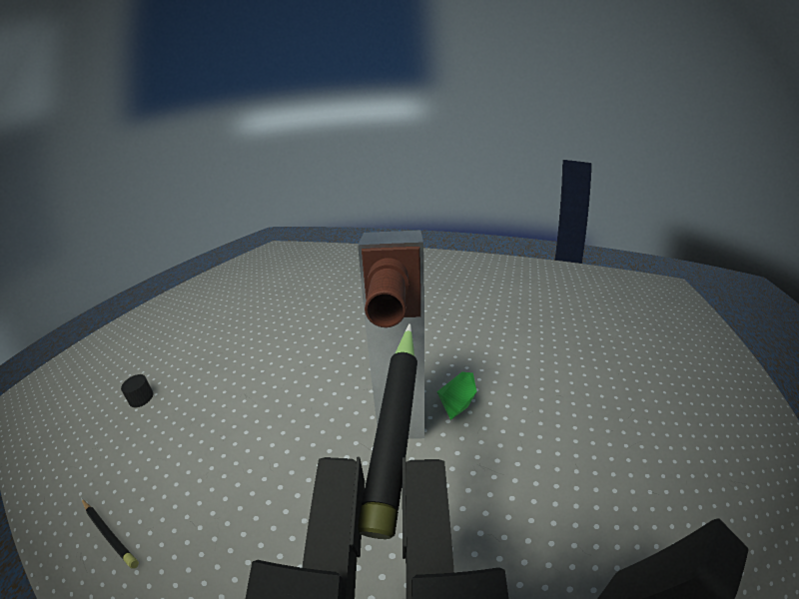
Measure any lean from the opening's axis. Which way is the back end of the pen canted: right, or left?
It's canted left.
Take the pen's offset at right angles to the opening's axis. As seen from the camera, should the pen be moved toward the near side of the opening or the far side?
near
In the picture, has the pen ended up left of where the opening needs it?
No
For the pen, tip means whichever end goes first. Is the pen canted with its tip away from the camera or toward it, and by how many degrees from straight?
Tip toward the camera, 11.5°
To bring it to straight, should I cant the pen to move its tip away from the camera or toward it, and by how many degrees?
Tip away from the camera, 11.5°
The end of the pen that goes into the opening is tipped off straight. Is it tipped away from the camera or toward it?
toward
